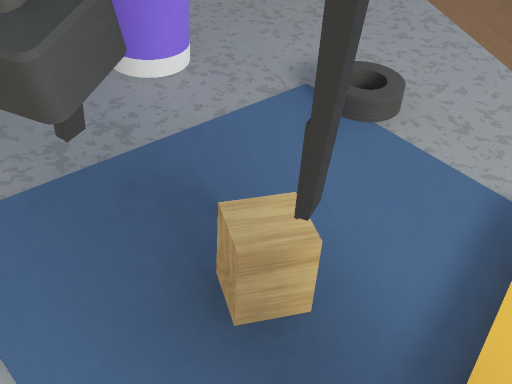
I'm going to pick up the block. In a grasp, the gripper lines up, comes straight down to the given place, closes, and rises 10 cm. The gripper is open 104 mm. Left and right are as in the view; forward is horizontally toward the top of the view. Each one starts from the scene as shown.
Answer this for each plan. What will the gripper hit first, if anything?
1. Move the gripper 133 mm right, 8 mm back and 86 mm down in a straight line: The block
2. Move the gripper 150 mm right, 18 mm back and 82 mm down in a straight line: The block
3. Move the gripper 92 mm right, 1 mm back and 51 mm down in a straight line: The block
